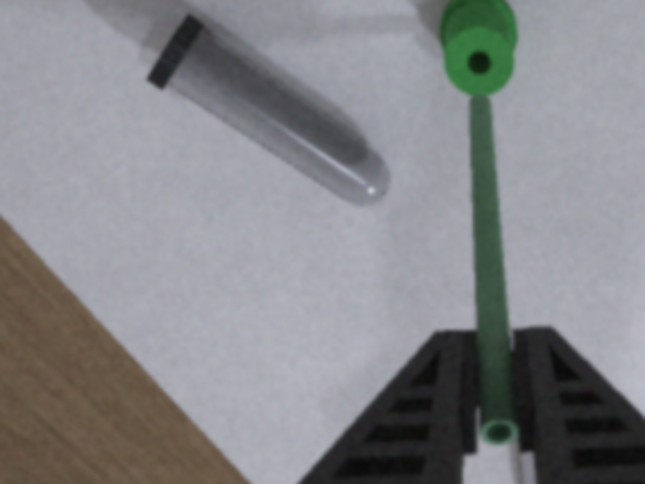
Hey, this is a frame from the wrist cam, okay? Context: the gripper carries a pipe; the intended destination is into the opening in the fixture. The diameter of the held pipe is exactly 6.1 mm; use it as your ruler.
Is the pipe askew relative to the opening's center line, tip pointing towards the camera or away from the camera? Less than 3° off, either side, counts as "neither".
neither
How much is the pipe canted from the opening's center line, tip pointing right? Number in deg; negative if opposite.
-1
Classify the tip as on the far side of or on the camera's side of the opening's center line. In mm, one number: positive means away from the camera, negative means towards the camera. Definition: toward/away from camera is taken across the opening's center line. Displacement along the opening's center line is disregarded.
-1
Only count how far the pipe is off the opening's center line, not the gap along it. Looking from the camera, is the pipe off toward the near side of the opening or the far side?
Near side
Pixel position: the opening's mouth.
[479, 63]
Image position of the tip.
[480, 104]
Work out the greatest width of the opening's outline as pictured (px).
24 px
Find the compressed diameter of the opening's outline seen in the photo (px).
23 px
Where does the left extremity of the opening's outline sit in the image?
[467, 63]
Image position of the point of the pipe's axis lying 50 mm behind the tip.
[485, 201]
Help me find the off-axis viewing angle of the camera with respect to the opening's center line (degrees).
21°
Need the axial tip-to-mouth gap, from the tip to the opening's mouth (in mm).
33 mm
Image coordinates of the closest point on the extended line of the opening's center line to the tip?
[480, 109]
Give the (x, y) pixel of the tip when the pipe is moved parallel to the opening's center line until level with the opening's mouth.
[478, 58]
